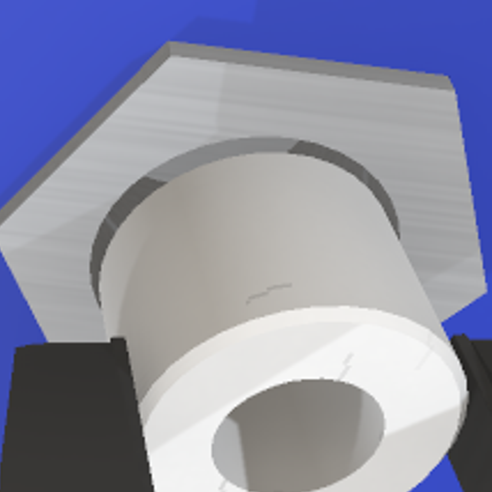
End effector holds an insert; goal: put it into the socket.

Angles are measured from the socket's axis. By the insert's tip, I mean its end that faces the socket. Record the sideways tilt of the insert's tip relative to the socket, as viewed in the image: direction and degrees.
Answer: Left, 4°
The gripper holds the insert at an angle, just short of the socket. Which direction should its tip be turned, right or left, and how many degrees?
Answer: Right, 4 degrees
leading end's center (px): [243, 274]
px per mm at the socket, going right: 13.2
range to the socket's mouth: 9.5 cm
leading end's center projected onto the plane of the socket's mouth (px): [241, 266]
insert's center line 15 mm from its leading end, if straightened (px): [271, 417]
